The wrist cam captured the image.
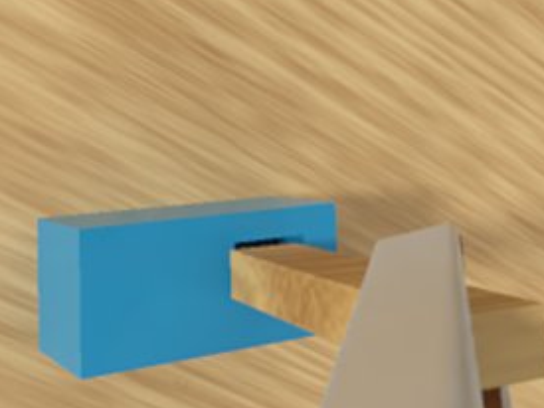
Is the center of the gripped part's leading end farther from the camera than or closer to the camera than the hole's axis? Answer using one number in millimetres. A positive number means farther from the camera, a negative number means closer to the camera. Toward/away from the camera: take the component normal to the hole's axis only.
-2.0

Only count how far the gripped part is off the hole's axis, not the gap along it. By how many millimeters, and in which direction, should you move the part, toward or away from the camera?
2.0 mm away from the camera
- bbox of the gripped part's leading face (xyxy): [232, 245, 294, 294]

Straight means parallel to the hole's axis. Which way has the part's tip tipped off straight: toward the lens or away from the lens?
Away from the lens, by 5°.

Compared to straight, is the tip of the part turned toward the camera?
No
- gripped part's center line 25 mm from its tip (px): (313, 286)
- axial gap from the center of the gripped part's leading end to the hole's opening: 1.2 mm

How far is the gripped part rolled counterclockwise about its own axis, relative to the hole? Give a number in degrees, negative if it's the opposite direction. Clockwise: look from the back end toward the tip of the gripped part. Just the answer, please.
-1
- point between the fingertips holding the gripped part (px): (440, 294)
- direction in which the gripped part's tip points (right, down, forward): [-0.47, 0.12, 0.88]
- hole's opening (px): (270, 265)
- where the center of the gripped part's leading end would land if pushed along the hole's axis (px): (261, 269)
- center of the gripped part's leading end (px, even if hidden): (263, 269)
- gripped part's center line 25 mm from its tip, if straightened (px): (324, 284)

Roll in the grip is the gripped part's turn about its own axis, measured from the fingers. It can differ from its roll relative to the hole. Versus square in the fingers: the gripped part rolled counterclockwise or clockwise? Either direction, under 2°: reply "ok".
clockwise

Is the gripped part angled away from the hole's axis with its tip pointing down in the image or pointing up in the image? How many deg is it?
2° up
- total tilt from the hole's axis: 5°
